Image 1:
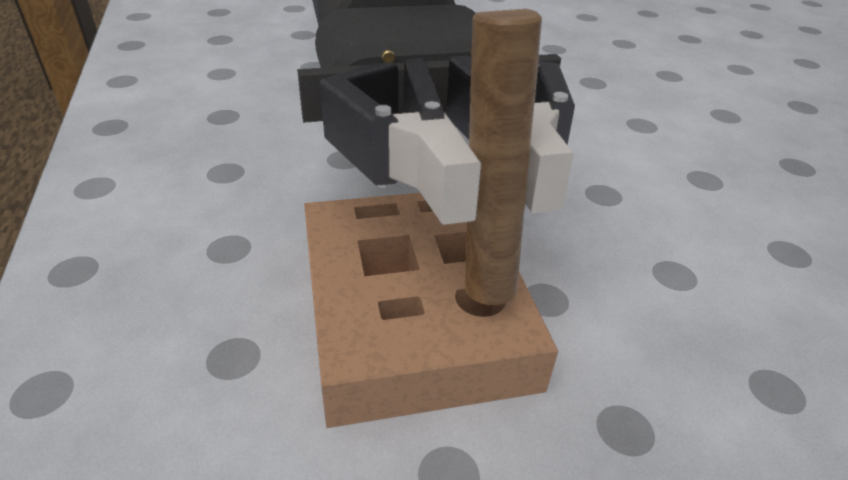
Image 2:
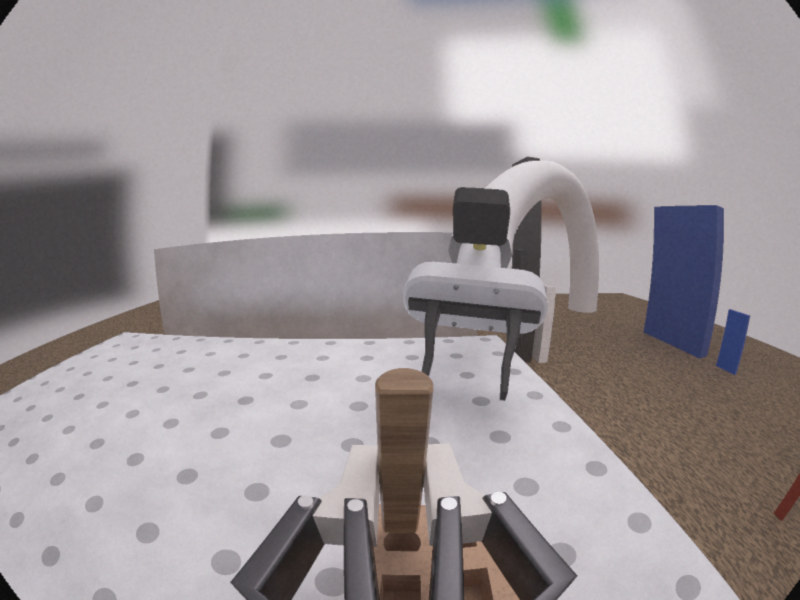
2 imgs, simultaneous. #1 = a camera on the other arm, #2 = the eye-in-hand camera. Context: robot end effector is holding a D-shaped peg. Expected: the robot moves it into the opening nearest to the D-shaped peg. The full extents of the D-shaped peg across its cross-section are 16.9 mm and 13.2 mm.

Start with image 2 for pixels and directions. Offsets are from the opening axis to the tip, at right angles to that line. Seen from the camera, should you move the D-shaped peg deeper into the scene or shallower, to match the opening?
Shallower
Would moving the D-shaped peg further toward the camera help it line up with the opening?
Yes
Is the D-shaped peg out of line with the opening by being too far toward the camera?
No
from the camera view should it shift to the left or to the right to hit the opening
to the right
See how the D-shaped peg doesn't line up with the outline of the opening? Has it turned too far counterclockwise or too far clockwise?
counterclockwise
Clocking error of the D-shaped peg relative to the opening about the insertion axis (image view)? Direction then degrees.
CCW 2 deg
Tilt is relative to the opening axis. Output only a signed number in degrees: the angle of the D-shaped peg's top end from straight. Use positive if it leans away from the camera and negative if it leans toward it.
-8
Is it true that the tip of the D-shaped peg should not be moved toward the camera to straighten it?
No
